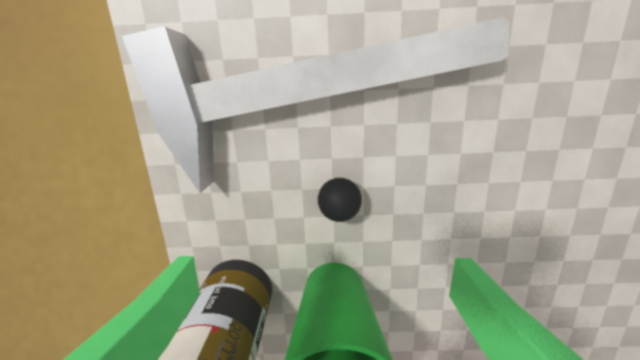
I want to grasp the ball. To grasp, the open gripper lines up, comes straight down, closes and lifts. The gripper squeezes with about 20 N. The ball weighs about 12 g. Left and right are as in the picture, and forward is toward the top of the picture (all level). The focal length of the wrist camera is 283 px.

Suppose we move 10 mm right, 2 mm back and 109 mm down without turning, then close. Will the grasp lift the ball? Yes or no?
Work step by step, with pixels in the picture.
Open fingertips: (272, 186) and (403, 186)
Their height above the table: 14 mm
Way in: clear.
The fingers overlap it by 19 mm from their tips.
Width at the pads: 32 mm
Once gripped, the pads press on it head-on.
Weight: about 12 g
Center of mass: (339, 199), 9 mm horizontally from the middle of where it's gripped
The pads can hold that.
Answer: Yes
